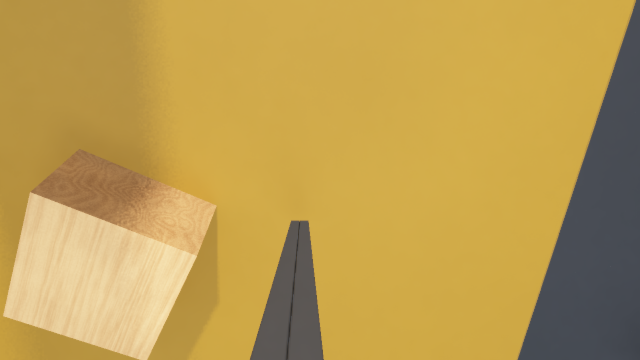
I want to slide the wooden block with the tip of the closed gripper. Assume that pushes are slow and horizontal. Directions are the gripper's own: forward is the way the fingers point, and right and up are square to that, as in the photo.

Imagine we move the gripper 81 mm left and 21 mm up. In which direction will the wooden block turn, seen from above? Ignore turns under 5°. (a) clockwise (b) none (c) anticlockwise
c

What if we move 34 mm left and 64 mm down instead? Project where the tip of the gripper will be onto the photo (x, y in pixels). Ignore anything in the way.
(235, 340)

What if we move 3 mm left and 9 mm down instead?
(294, 249)

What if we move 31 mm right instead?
(376, 233)

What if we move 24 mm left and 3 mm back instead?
(242, 238)
